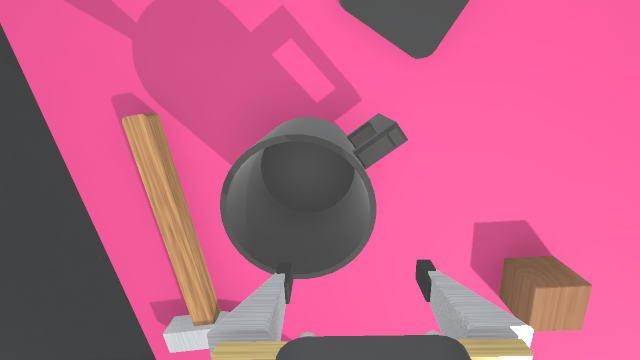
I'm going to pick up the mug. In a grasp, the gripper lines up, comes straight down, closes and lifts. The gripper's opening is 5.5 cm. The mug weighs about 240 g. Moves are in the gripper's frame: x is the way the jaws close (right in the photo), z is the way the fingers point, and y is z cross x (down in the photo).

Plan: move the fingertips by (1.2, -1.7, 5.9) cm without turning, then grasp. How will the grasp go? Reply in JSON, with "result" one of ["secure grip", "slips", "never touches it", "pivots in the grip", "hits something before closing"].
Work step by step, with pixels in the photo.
Open fingertips: (320, 191) and (409, 189)
Their height above the table: 6.2 cm
Way in: clear.
The fingers overlap it by 2.9 cm from their tips.
Width at the pads: 0.3 cm
Once gripped, the pads press on it head-on.
Weight: about 240 g
Center of mass: (311, 177), 3.5 cm horizontally from the middle of where it's gripped
The pads can hold that.
Answer: {"result": "secure grip"}

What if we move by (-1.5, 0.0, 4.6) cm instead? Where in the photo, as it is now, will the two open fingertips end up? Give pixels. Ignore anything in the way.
(275, 226) and (367, 223)

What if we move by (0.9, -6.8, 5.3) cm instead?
(311, 109) and (411, 105)

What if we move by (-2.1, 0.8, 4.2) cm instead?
(266, 241) and (358, 239)

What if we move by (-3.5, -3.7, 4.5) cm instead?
(235, 168) and (333, 165)

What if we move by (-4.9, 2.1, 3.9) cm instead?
(220, 265) and (311, 263)

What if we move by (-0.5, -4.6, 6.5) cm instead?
(291, 145) and (380, 142)

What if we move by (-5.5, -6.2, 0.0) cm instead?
(143, 138) and (281, 134)
